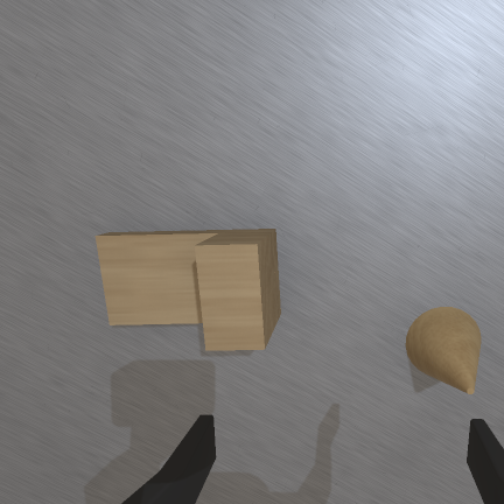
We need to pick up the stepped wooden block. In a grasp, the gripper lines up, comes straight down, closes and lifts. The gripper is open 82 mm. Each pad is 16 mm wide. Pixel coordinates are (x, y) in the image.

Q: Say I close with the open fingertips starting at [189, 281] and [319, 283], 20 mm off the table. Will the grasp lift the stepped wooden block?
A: Yes
